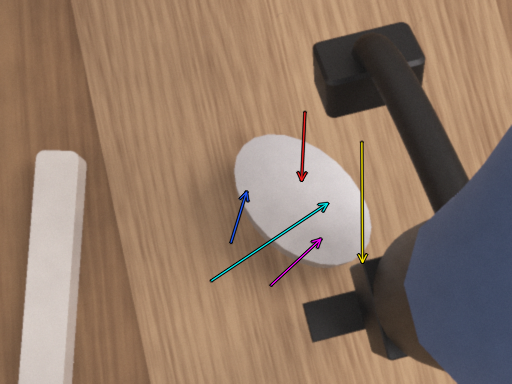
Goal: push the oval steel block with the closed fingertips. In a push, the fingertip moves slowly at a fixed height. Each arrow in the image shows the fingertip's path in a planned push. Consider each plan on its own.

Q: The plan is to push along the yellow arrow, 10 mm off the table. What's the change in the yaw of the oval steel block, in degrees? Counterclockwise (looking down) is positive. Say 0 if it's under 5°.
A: -16

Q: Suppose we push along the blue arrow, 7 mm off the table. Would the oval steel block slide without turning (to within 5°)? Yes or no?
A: No
